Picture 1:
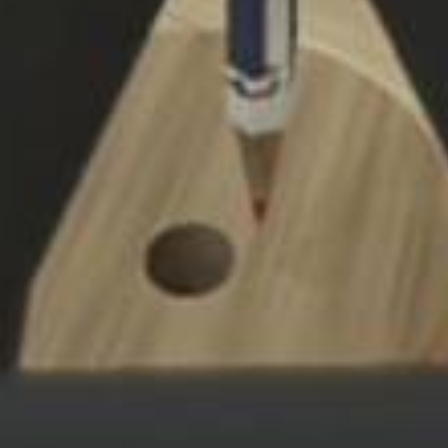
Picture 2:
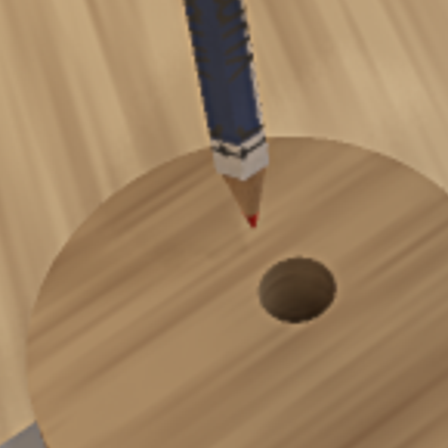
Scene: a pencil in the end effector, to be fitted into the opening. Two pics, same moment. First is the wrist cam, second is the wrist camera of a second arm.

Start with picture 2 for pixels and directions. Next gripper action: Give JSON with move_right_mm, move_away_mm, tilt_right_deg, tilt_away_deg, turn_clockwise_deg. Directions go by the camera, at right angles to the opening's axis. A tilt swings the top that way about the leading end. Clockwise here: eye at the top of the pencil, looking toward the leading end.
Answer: {"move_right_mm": 4.0, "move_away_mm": -5.9, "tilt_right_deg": 0, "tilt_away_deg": 0, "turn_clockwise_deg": 0}
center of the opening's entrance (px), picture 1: (189, 259)
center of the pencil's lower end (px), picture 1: (259, 221)
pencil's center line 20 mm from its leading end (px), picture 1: (261, 50)
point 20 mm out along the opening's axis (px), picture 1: (186, 92)
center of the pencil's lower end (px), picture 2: (253, 225)
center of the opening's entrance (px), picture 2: (297, 289)
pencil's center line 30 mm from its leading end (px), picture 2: (224, 58)
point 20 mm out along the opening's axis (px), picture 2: (283, 187)
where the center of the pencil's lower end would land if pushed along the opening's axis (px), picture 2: (258, 254)
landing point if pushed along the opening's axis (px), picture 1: (259, 269)
